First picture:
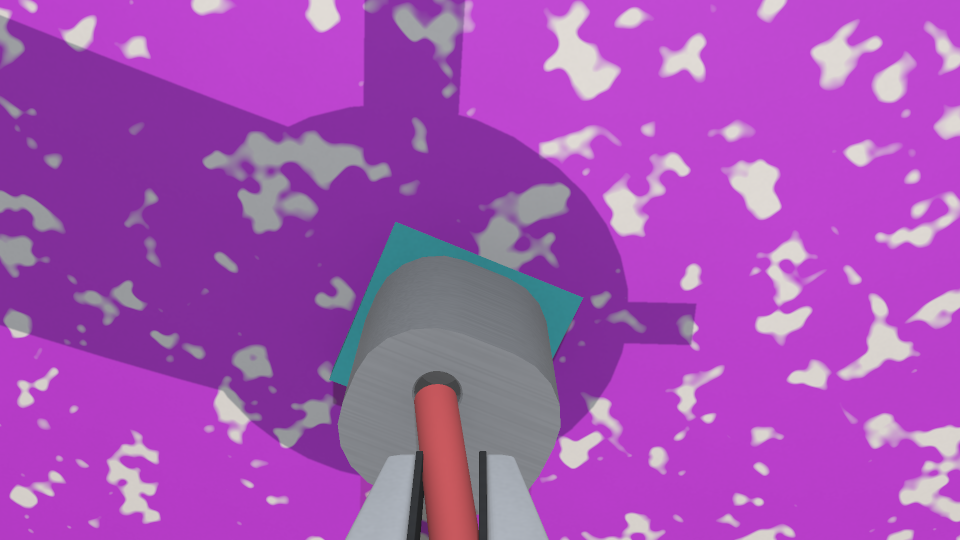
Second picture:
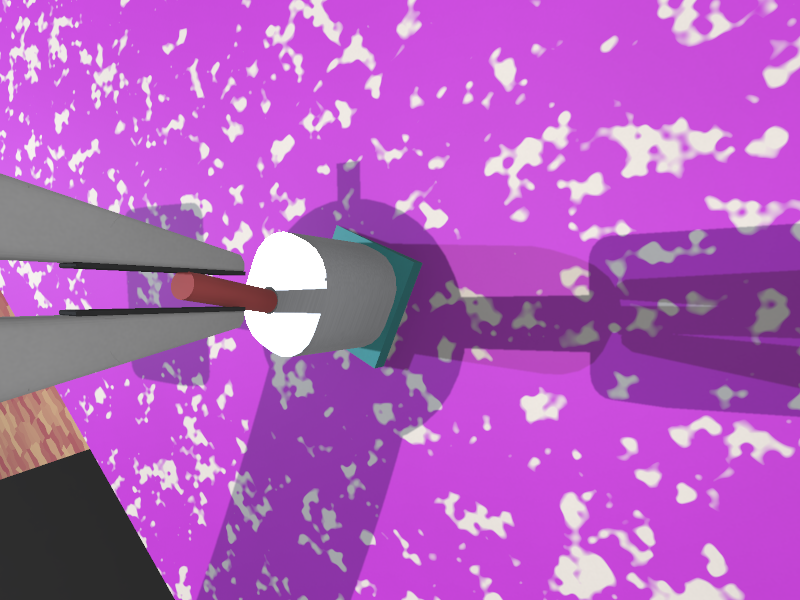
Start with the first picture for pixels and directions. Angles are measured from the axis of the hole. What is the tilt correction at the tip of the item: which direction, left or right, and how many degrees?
Right, 8.6°

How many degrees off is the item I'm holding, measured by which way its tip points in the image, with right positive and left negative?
-8.6°

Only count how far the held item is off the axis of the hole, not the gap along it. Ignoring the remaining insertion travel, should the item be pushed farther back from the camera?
No.

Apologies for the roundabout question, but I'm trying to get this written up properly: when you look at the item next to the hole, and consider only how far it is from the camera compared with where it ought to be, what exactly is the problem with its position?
It's too far from the camera

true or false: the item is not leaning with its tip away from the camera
true

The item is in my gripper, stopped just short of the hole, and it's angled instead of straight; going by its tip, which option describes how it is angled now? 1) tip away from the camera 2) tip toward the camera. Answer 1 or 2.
2
